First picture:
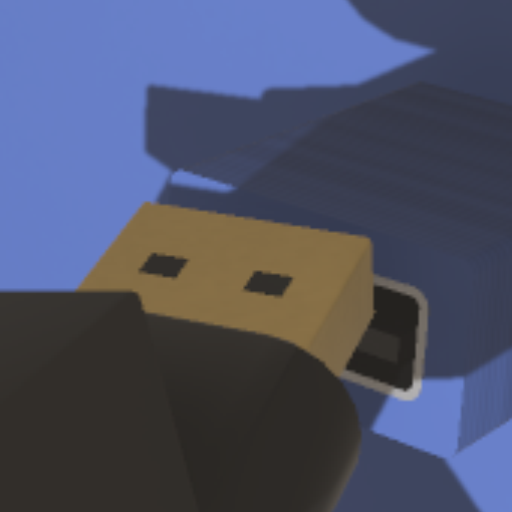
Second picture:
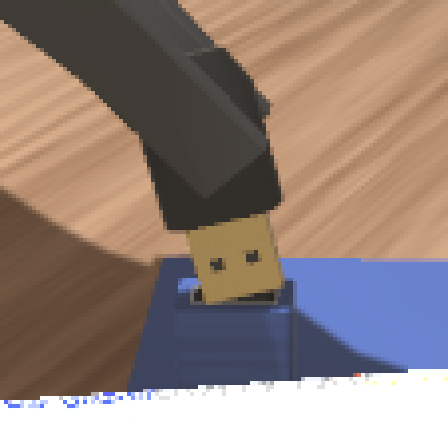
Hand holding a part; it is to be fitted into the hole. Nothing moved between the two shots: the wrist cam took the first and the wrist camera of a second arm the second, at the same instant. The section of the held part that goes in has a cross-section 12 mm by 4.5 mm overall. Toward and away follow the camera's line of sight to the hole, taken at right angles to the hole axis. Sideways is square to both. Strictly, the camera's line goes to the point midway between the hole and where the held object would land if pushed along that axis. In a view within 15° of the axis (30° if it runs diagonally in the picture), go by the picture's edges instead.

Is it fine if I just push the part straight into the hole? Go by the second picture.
Not yet. Tilt the part's back end 12.7 degrees right and 14.1 degrees toward the camera, pivoting on its tip. Move the part 1.7 mm left and 2.9 mm away from the camera. Then slide it straight in.
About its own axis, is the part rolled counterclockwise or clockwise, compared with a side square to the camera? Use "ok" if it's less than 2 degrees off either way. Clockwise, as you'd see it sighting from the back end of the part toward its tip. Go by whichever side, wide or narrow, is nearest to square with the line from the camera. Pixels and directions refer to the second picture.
Clockwise
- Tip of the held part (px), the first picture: (257, 256)
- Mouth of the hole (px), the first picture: (307, 308)
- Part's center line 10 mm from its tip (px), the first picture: (185, 364)
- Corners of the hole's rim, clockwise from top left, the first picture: (209, 229), (420, 298), (412, 393), (202, 317)
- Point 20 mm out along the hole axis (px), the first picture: (63, 427)
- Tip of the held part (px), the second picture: (246, 292)
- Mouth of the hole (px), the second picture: (234, 295)
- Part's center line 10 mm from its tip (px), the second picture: (228, 229)
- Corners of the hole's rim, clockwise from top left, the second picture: (196, 286), (276, 287), (274, 303), (192, 302)
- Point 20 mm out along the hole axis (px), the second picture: (230, 175)
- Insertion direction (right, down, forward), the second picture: [0.00, 0.87, 0.50]
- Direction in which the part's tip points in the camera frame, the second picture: [0.24, 0.93, 0.28]
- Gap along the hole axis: 1.9 mm
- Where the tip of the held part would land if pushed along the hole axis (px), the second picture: (246, 303)
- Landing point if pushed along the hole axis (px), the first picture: (278, 247)
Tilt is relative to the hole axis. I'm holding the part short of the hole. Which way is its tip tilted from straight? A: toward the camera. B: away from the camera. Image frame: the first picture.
B
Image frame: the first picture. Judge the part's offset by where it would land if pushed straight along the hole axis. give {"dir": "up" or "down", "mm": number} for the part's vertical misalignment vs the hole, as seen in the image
{"dir": "up", "mm": 3.3}
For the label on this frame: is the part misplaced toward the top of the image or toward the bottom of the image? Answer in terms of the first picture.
Top
